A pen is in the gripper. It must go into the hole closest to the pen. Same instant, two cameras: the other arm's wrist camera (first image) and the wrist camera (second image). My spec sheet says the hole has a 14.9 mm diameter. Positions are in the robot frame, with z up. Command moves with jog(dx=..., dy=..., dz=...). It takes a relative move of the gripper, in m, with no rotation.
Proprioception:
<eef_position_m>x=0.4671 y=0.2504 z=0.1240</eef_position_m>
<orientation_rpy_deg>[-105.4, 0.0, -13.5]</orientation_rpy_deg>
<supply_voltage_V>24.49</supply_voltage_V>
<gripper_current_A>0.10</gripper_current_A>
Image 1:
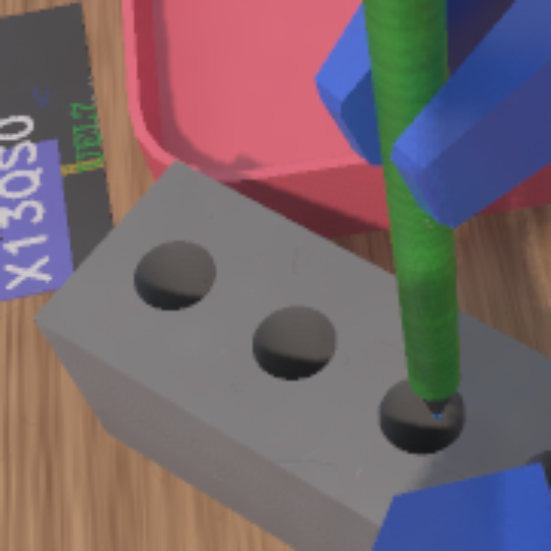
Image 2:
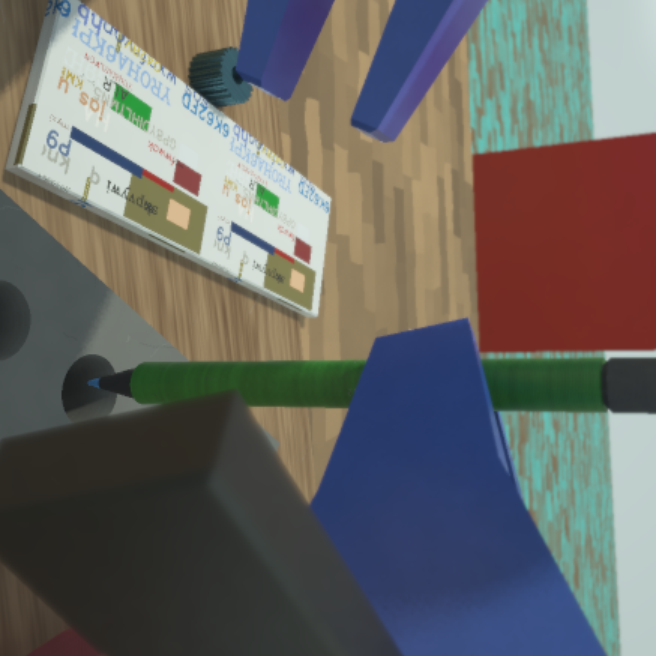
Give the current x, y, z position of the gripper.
x=0.4671 y=0.2504 z=0.1240

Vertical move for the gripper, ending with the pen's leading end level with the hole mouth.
jog(dx=0.0000, dy=0.0000, dz=-0.0023)

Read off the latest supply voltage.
24.49 V

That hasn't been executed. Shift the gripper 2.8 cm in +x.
jog(dx=0.0280, dy=0.0000, dz=0.0000)
